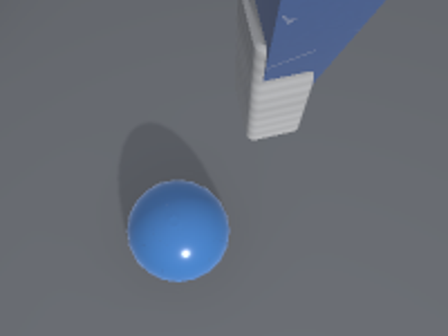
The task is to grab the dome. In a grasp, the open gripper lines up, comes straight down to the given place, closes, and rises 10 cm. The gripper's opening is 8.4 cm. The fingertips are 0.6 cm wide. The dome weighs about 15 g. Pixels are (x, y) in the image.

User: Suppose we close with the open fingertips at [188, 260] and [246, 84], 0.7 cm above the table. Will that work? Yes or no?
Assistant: No
